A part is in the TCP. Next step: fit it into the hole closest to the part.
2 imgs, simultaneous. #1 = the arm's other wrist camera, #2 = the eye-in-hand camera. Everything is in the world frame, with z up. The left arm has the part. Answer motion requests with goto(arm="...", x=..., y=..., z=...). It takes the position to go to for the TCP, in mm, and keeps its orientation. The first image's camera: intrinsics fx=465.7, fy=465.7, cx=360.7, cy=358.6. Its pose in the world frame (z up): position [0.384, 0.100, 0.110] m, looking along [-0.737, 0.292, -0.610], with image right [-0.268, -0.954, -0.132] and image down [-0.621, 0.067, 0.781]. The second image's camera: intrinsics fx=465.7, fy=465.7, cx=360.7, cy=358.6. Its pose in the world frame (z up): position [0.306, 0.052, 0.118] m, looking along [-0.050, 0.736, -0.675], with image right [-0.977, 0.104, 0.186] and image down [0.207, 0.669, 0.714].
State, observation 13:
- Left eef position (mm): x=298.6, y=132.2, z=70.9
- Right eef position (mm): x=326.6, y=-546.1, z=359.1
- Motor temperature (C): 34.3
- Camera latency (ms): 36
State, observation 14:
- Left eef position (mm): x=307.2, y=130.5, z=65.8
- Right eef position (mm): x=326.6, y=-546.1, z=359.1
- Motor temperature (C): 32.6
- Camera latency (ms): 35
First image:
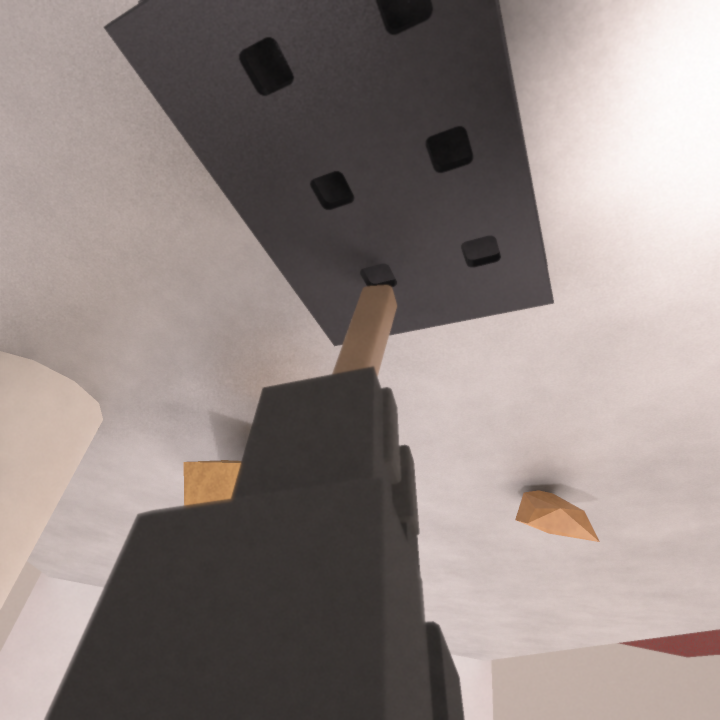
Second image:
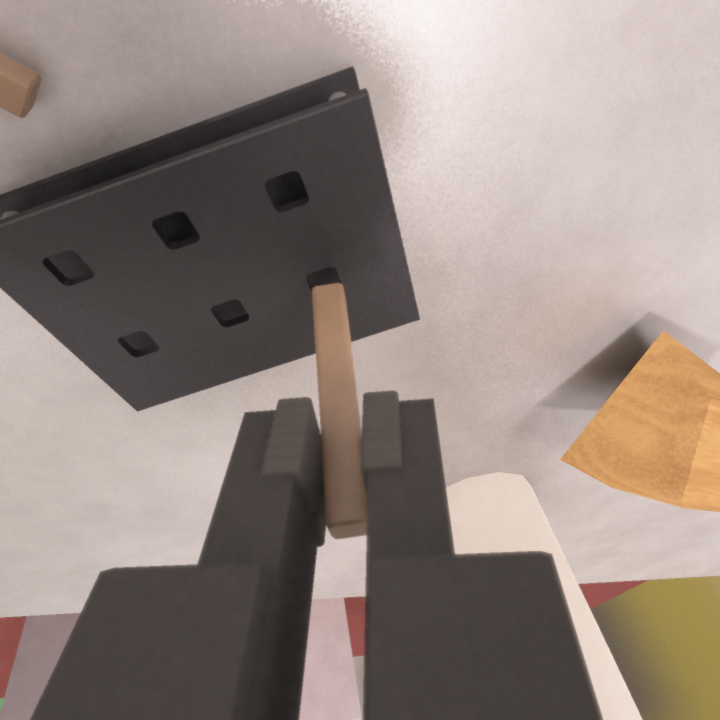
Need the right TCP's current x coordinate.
326.6 mm
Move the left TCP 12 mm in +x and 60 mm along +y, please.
goto(arm="left", x=319.2, y=190.5, z=65.8)
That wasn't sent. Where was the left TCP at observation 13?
x=298.6, y=132.2, z=70.9
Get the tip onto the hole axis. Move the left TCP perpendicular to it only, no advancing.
goto(arm="left", x=307.7, y=131.6, z=65.8)
